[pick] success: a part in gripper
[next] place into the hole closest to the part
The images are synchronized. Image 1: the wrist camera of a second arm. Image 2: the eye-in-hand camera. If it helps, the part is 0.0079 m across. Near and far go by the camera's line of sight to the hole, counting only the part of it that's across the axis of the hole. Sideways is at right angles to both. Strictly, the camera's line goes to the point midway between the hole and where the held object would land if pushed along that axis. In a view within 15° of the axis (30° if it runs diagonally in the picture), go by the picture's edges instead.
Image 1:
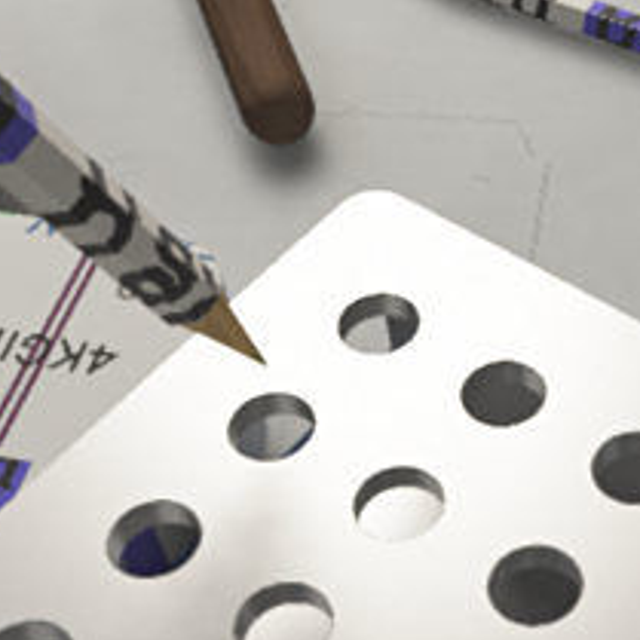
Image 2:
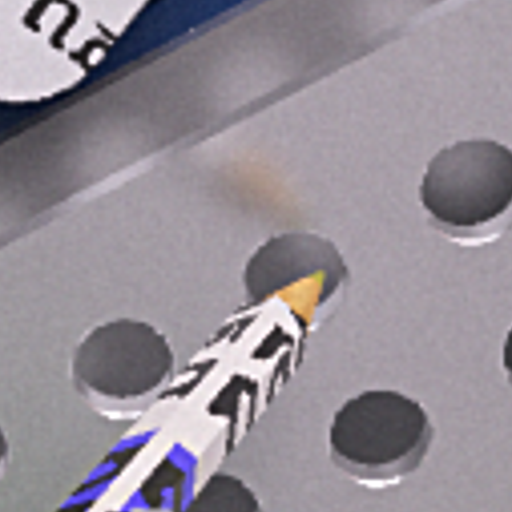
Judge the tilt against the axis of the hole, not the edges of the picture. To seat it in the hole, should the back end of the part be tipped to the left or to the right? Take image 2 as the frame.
right
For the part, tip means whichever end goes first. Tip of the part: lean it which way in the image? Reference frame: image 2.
Left
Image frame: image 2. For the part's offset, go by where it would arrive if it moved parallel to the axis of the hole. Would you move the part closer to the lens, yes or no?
No
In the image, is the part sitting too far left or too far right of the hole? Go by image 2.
Right
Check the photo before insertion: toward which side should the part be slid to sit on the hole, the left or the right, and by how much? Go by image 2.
The left, 3 mm
